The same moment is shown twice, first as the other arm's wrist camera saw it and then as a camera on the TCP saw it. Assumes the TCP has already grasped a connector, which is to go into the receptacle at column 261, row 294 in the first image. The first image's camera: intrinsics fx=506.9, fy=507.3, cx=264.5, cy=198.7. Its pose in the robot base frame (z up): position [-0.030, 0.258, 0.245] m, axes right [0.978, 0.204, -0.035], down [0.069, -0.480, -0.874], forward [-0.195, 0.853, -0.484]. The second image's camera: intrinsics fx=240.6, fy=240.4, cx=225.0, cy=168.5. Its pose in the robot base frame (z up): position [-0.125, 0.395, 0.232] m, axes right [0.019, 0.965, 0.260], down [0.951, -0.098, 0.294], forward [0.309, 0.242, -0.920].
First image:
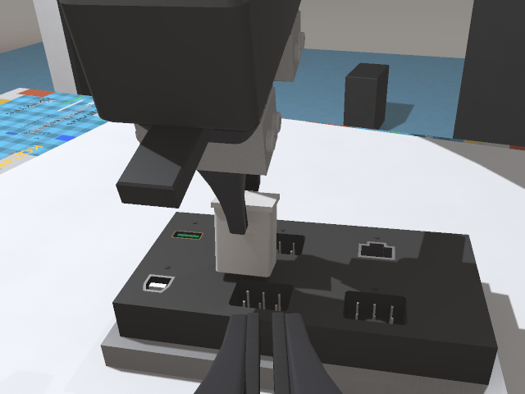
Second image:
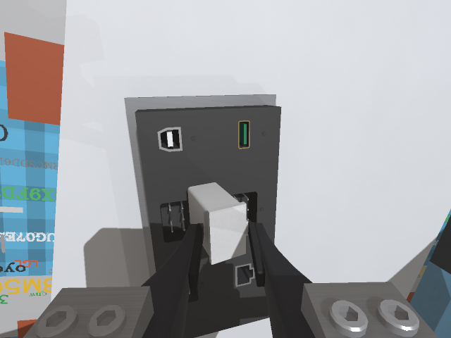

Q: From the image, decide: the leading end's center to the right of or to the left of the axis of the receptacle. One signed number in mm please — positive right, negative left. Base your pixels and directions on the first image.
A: -5.0

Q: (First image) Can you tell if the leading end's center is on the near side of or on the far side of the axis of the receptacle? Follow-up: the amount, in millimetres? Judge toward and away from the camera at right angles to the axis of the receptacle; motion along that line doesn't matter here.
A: 14.5 mm to the far side

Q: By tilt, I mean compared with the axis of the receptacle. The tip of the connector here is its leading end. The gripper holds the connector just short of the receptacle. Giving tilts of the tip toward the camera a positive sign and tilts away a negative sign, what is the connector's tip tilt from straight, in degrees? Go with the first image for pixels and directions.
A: +9°
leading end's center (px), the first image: (246, 266)
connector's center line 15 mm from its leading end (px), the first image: (246, 230)
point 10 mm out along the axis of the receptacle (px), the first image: (260, 272)
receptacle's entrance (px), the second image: (177, 221)
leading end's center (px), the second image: (203, 204)
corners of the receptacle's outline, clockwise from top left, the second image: (159, 203), (191, 199), (194, 238), (164, 243)
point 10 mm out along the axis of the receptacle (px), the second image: (179, 232)
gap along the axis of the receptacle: 2.4 mm
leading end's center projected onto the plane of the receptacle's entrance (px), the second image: (202, 202)
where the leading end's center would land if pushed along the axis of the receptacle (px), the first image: (246, 271)
